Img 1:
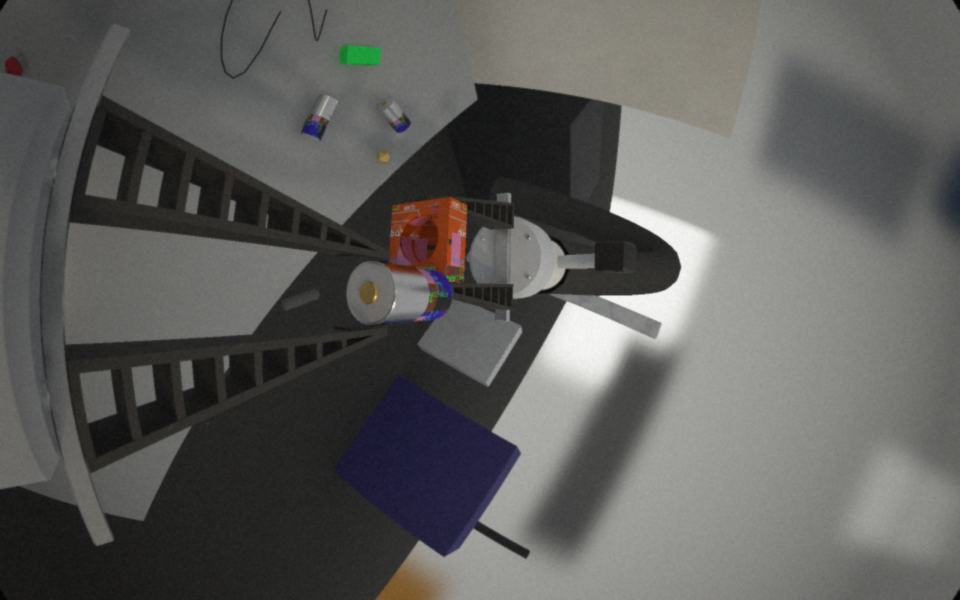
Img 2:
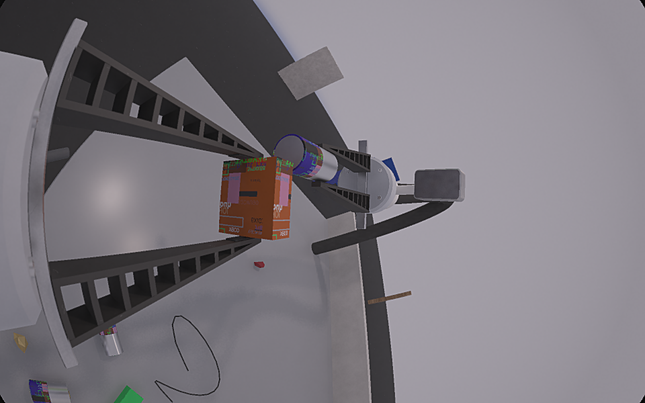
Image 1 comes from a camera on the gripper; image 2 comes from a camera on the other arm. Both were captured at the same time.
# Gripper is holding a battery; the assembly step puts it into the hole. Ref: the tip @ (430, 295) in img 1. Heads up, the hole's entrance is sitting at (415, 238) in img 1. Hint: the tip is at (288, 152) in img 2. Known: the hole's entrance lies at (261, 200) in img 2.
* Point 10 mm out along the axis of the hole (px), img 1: (404, 235)
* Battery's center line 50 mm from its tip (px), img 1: (369, 292)
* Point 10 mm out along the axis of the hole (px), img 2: (270, 201)
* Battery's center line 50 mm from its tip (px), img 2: (323, 166)
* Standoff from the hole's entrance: 4.3 mm
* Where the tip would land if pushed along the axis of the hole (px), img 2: (284, 151)
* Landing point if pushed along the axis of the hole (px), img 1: (435, 295)
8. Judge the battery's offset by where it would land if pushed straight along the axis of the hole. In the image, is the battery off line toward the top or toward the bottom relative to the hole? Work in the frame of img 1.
Toward the bottom
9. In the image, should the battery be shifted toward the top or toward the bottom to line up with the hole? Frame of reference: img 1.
Toward the top
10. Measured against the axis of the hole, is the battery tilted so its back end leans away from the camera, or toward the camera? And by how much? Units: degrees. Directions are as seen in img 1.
Toward, 6°
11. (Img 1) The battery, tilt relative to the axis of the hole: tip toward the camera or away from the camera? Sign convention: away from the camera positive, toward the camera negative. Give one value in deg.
6
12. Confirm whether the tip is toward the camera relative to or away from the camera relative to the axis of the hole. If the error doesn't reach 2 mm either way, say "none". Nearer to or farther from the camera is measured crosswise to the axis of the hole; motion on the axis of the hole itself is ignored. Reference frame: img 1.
Toward
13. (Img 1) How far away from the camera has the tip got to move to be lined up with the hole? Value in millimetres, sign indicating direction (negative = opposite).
19.3
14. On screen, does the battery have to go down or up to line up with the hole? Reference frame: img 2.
Down
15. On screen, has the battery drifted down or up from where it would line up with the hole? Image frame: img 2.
Up
